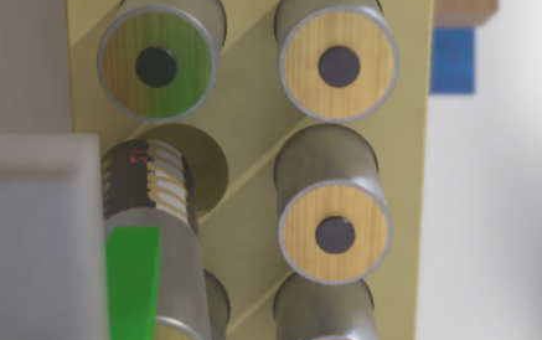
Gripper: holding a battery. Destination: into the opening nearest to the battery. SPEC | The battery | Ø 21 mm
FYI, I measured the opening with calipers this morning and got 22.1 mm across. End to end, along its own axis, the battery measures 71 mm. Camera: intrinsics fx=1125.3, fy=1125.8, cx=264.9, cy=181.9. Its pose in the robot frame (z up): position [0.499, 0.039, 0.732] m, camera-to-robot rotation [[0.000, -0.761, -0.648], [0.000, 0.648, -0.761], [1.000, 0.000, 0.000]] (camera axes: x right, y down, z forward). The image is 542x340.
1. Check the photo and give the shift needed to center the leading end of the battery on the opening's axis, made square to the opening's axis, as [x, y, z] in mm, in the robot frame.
[1.3, -0.5, 6.7]

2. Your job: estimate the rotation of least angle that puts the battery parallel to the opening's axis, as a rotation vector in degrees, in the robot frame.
[-6, 2, -5]

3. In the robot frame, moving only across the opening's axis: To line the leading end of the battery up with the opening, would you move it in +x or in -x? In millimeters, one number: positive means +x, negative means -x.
1

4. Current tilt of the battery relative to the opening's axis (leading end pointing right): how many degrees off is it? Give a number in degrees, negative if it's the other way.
-7

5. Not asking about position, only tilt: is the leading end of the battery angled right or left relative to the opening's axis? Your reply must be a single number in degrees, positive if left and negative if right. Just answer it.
7

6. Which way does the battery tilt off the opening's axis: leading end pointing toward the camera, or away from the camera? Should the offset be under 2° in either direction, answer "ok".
toward

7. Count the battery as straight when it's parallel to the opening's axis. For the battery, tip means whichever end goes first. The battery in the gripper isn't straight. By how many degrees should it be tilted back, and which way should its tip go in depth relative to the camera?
3°, tip away from the camera

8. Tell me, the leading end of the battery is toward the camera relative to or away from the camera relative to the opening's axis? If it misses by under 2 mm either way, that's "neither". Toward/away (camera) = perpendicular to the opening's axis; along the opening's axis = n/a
away

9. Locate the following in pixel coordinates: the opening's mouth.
(176, 173)

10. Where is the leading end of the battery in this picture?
(142, 184)

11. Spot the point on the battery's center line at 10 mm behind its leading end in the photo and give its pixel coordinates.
(143, 205)

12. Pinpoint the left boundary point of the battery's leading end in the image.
(92, 174)

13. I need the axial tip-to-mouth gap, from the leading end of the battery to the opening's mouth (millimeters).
3

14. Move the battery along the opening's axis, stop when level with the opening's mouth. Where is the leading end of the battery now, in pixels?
(144, 180)

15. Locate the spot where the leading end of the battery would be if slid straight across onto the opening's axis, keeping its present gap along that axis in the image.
(175, 178)
